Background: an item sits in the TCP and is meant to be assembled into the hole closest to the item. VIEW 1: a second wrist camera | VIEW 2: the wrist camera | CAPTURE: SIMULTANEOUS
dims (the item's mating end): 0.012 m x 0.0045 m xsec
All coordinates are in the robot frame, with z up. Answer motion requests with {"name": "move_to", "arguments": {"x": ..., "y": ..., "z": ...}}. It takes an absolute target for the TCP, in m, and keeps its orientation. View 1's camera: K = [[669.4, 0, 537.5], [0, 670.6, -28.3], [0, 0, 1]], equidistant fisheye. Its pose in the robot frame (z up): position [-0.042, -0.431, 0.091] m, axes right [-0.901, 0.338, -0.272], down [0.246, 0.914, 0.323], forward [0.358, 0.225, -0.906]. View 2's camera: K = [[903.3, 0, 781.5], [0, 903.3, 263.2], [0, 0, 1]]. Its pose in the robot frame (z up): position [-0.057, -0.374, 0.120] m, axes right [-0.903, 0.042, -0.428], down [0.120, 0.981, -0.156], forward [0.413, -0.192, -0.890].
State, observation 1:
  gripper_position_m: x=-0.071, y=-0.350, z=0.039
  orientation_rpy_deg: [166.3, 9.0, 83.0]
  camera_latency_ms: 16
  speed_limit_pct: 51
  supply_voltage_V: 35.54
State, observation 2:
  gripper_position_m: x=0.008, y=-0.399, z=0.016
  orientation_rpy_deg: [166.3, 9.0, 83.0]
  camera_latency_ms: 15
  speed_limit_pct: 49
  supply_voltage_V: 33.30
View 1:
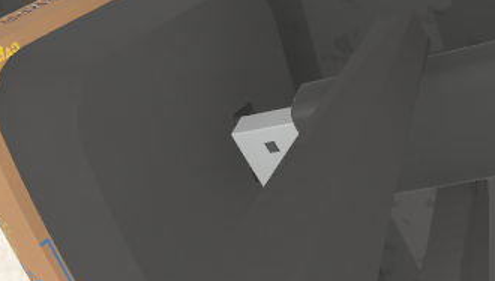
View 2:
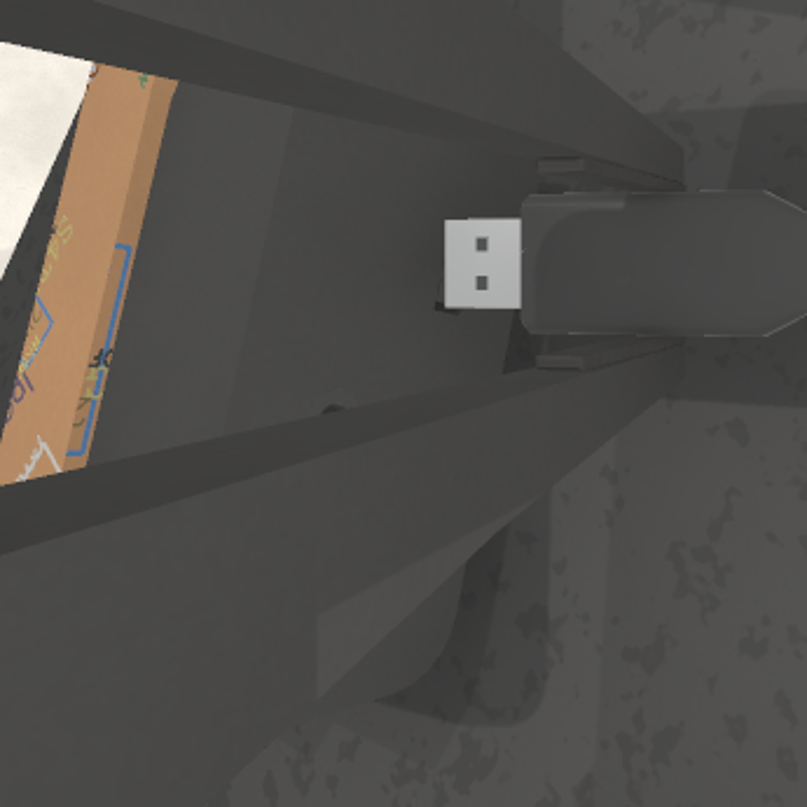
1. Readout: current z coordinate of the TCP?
0.016
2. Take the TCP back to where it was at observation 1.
{"name": "move_to", "arguments": {"x": -0.071, "y": -0.350, "z": 0.039}}
